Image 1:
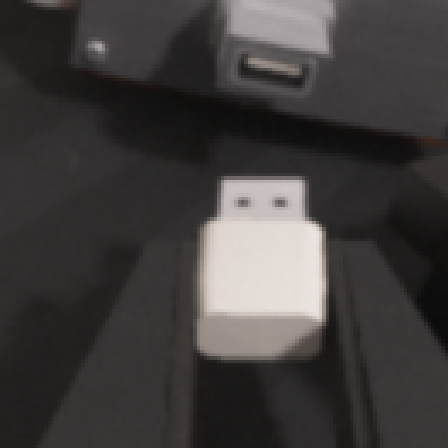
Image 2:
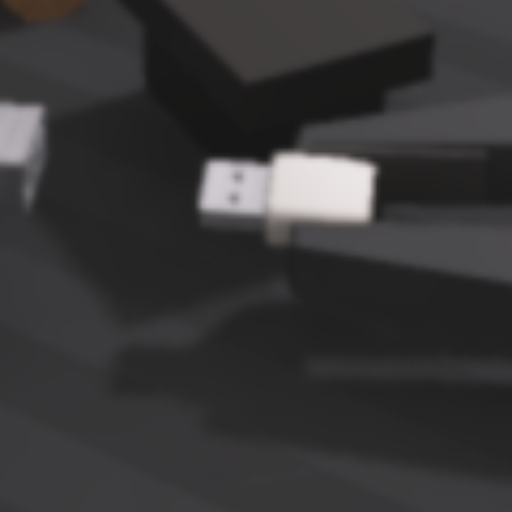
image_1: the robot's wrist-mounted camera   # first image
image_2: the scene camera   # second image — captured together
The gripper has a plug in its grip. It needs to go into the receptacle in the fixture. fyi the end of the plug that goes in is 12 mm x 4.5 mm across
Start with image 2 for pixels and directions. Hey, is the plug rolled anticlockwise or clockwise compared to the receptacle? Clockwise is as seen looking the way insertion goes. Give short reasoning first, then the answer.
Across its tip, its midline runs from (199, 218) to (207, 169)
Matched to the receptacle, that would run from (199, 212) to (207, 174)
So it's rolled about 12° anticlockwise
Answer: Anticlockwise
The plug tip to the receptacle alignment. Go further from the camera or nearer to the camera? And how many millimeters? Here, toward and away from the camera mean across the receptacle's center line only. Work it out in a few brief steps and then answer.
Image 2: tip at (203, 193), receptacle at (34, 160)
Image 1: tip at (262, 190), receptacle at (272, 72)
Let g be the gap along the axis, d the offset away from image 2's camera, and s the offset downward in image 2
s ≈ 4.4 mm
In image 2 it looks 30.0 mm out along the axis: 0.98 g + 0.18 d = 30.0
In image 1 it looks -1.7 mm across the axis (right is positive): 0.67 d - 0.74 s = -1.7
Solving: g = 30.2 mm, d = 2.3 mm
Answer: Nearer, 2.3 mm
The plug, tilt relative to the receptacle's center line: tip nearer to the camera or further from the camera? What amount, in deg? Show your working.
If it were straight, the plug would be seen about 84° from end-on
It's seen about 85° from end-on
Its rear end leans 85 - 84 = 1° further from the camera, so its tip points nearer to the camera
Answer: Nearer, 1°
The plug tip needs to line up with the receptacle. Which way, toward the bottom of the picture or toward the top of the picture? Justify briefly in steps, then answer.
Tip at (203, 193), receptacle at (34, 160)
Gap along the axis ≈ 30.1 mm
Pushed straight in, it lands at (35, 185)
Its miss has a component of 24.9 px toward the bottom of the picture
Scale that way ≈ 5.68 px/mm
Offset = 24.9 / 5.68 = 4.4 mm
Answer: Up
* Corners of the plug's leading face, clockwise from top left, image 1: (221, 178), (303, 179), (301, 202), (221, 201)
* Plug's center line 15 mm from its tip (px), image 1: (260, 257)
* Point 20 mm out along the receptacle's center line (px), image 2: (147, 165)
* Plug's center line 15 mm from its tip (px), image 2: (287, 200)
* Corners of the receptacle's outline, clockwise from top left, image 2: (41, 128), (42, 153), (28, 192), (27, 167)
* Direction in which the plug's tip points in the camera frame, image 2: [-1.00, -0.09, -0.03]
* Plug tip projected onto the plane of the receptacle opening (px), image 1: (263, 94)
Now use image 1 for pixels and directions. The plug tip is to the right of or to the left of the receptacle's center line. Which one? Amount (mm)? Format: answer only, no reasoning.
Left, 1.7 mm
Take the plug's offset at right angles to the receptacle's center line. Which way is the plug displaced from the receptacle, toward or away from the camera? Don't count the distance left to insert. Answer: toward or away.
away
